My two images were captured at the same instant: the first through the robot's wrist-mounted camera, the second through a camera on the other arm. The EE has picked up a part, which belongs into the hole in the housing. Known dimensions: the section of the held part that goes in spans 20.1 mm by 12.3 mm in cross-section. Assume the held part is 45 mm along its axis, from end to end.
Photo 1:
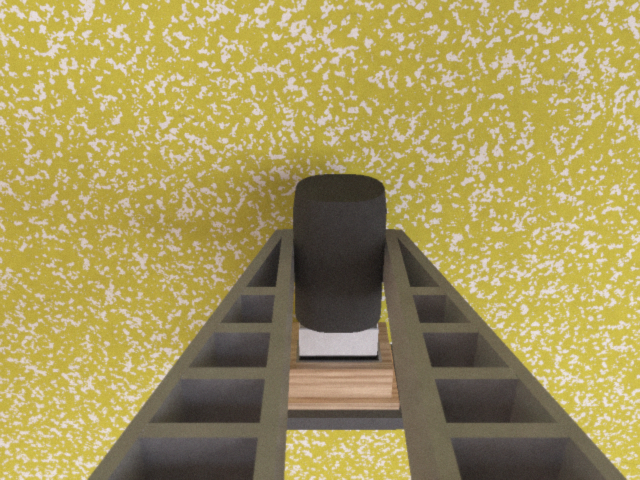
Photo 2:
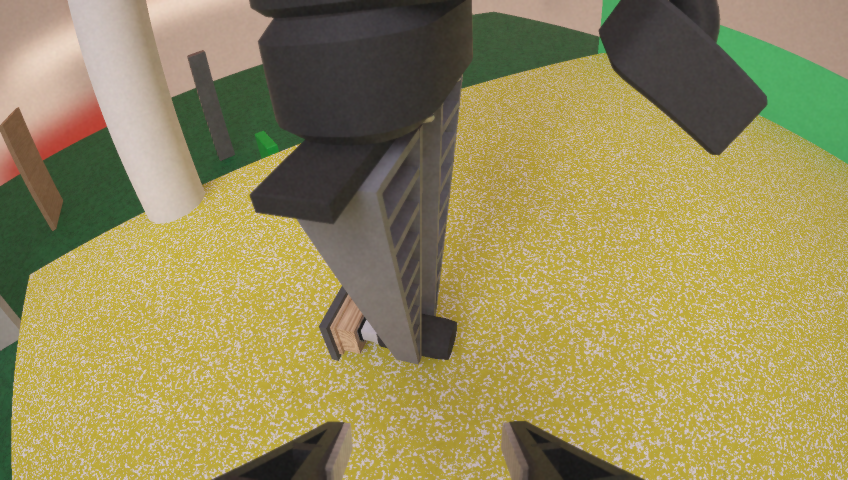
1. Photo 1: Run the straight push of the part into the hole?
Yes. It's lined up and straight, so guide it straight in.
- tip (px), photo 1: [337, 340]
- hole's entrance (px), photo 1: [338, 344]
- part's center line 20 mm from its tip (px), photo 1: [338, 278]
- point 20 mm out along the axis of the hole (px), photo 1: [339, 282]
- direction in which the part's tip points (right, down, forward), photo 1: [0.00, 0.87, 0.49]
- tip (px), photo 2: [369, 323]
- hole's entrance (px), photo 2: [367, 323]
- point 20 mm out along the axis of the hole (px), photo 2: [402, 331]
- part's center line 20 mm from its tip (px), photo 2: [405, 331]
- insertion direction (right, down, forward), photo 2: [-0.96, -0.14, 0.25]
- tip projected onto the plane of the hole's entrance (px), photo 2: [367, 322]
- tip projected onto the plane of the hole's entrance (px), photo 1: [337, 345]
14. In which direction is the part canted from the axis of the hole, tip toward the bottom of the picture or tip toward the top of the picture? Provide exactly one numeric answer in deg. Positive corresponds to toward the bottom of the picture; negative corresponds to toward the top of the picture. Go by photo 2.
0
